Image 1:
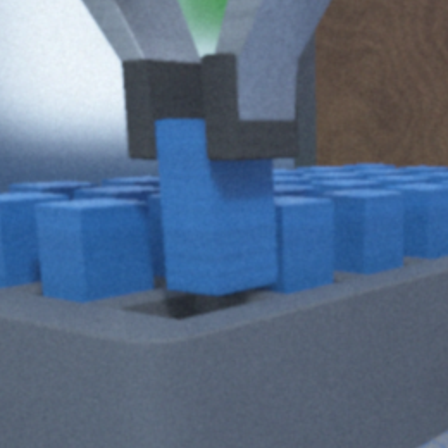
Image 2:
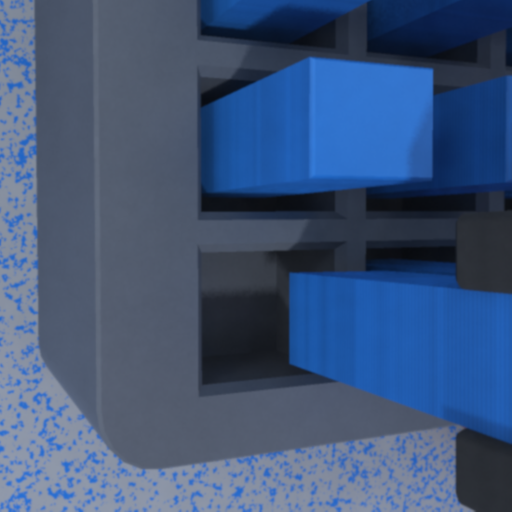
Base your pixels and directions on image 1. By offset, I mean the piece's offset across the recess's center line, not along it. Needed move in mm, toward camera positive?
6.5 mm
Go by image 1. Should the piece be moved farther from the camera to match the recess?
No
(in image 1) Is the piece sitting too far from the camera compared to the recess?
Yes
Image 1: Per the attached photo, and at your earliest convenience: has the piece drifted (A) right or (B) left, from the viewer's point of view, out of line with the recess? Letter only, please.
A
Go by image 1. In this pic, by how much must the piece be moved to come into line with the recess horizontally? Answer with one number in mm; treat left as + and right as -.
+6.7 mm
